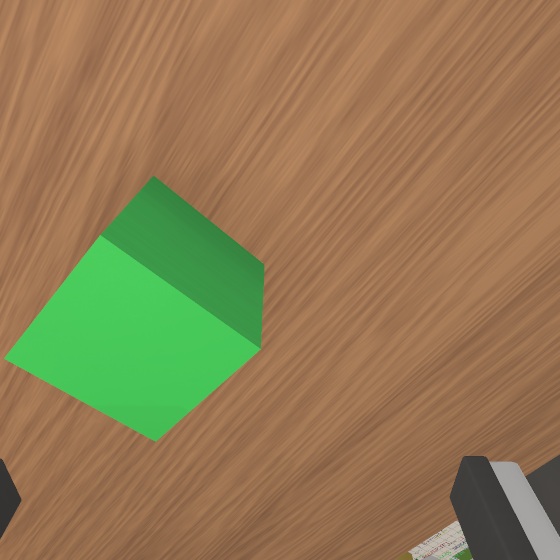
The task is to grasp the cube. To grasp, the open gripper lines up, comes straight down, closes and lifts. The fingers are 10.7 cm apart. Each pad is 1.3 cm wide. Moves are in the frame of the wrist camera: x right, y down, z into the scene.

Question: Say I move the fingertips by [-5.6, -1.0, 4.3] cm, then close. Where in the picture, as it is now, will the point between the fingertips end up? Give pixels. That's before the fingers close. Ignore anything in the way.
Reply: [86, 391]

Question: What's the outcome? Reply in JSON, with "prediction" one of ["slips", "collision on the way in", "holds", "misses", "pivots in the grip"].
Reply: {"prediction": "misses"}

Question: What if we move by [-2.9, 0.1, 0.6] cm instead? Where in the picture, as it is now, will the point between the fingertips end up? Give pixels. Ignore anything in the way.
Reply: [124, 469]

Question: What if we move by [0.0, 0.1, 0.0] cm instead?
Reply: [235, 480]

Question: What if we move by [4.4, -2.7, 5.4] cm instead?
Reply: [369, 337]

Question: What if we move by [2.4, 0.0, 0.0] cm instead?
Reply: [334, 478]

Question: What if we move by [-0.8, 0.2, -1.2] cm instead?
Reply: [191, 511]

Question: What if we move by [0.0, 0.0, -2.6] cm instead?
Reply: [220, 545]

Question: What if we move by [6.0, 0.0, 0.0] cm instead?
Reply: [482, 478]
